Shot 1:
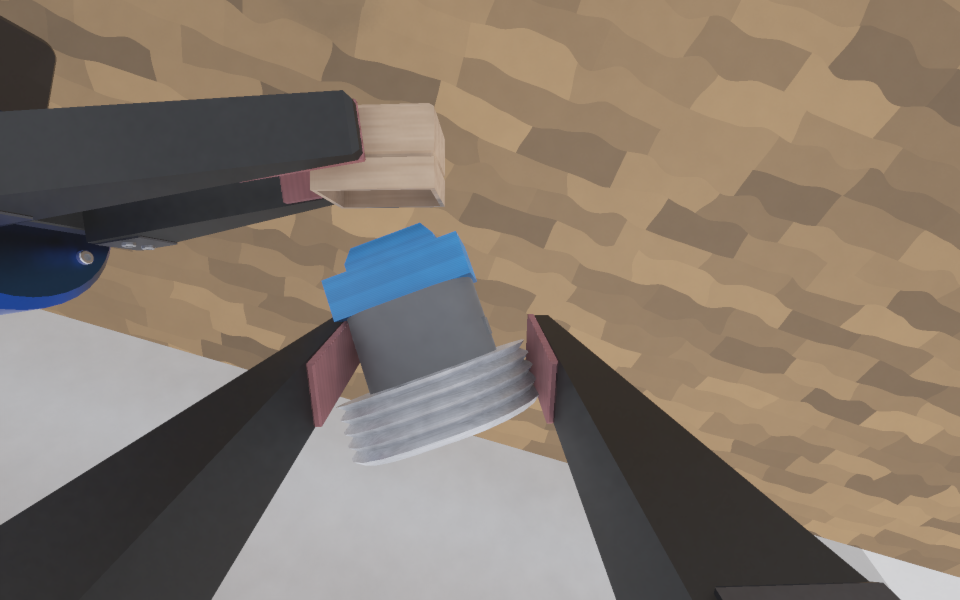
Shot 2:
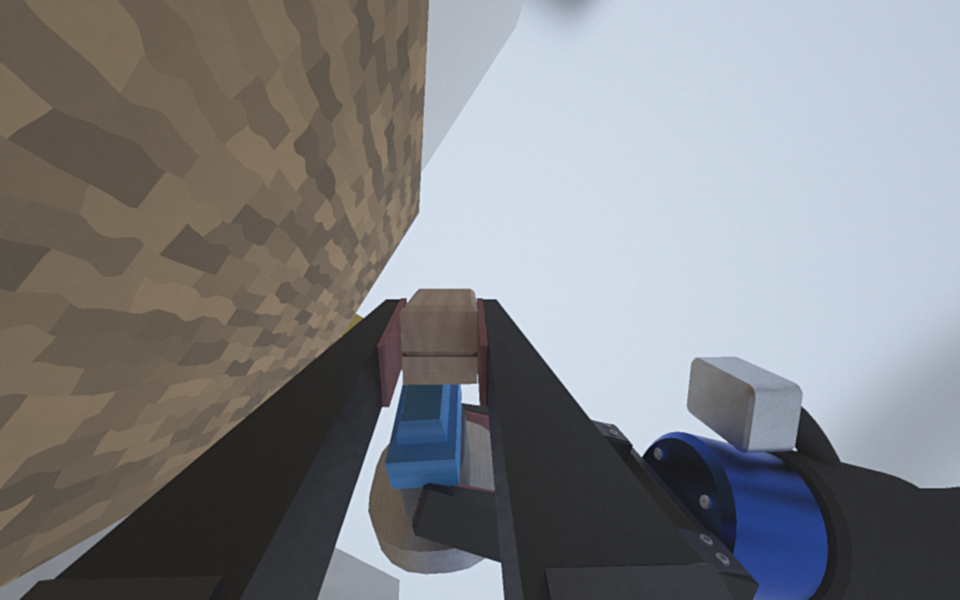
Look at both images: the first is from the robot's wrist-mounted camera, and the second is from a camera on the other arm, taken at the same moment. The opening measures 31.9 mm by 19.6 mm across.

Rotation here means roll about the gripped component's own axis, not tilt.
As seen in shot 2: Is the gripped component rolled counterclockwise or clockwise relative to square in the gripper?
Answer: clockwise
